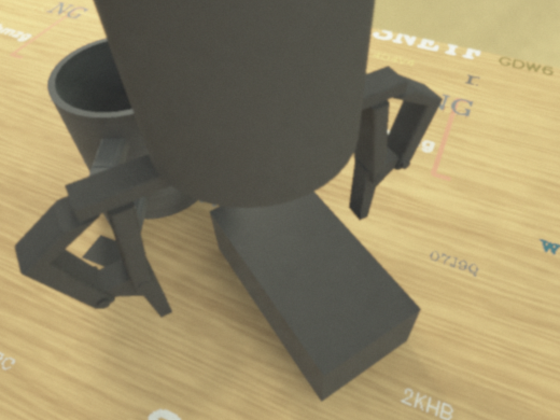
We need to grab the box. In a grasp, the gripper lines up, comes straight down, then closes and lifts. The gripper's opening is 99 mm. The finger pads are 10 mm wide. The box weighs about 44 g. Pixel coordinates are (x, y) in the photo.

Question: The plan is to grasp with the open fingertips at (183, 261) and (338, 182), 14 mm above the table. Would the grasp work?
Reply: Yes
